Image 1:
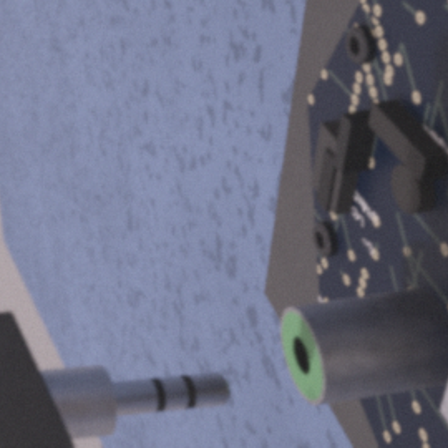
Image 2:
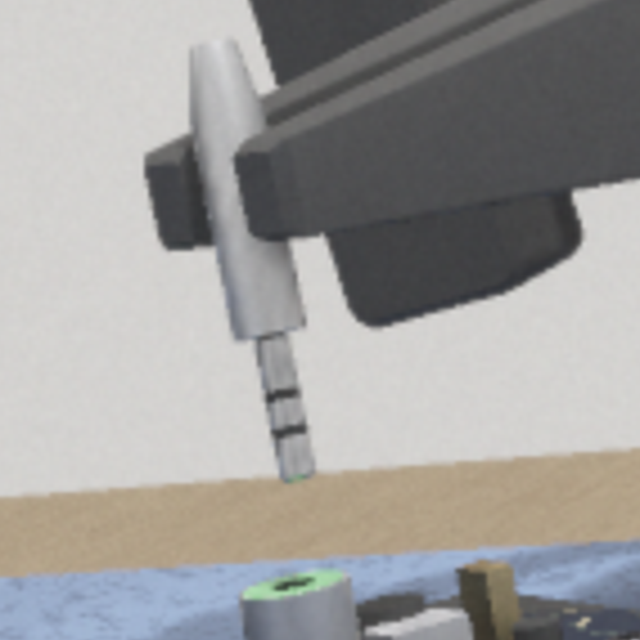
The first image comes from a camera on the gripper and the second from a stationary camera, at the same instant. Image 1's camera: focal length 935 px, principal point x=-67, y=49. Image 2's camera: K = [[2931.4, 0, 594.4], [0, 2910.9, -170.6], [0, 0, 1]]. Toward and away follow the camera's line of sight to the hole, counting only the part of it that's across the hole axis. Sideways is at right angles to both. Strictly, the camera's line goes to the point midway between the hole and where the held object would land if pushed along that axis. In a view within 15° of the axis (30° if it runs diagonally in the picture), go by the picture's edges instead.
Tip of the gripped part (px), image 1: x=224, y=388
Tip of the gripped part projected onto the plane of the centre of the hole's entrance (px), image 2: x=316, y=580
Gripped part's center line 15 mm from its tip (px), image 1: x=96, y=400
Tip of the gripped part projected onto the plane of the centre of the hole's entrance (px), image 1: x=307, y=375
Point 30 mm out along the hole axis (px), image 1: x=39, y=396
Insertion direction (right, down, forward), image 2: [0.17, 0.98, -0.04]
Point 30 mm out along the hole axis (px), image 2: x=241, y=270
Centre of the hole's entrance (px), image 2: x=293, y=584
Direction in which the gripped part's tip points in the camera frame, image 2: [0.22, 0.96, -0.19]
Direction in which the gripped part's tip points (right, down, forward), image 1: [0.98, -0.02, 0.18]
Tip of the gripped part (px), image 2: x=299, y=480
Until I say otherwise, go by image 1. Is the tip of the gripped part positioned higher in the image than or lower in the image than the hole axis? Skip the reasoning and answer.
Lower
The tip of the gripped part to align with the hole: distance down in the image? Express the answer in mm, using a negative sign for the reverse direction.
-2
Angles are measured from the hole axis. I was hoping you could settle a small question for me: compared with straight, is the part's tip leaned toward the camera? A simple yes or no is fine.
No
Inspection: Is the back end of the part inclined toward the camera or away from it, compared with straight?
The back end is inclined 8.6° toward the camera.
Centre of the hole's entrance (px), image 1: x=301, y=355
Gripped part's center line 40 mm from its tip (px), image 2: x=217, y=71
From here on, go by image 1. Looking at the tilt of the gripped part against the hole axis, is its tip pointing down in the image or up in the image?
Down
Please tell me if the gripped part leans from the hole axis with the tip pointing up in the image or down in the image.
Down
